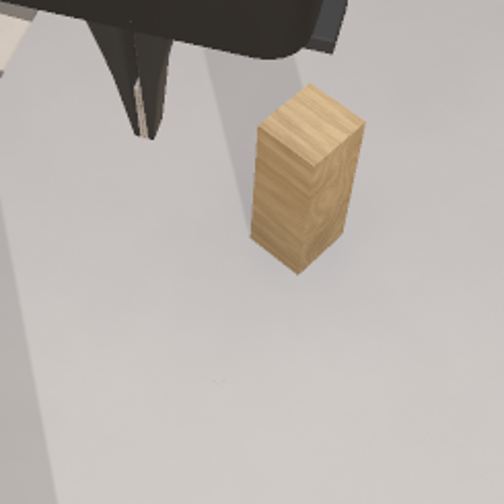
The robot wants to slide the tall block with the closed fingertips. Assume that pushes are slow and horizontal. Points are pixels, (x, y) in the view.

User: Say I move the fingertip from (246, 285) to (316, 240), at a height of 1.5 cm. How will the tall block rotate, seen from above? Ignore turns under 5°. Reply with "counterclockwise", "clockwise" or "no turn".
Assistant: counterclockwise
